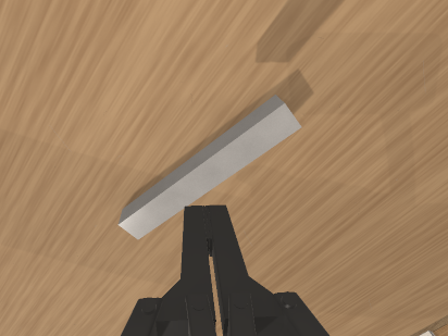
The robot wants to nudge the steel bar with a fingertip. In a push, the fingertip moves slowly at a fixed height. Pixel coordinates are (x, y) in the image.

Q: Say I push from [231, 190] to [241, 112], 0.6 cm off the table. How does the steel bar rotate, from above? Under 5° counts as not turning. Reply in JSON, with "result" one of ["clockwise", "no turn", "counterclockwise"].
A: {"result": "counterclockwise"}
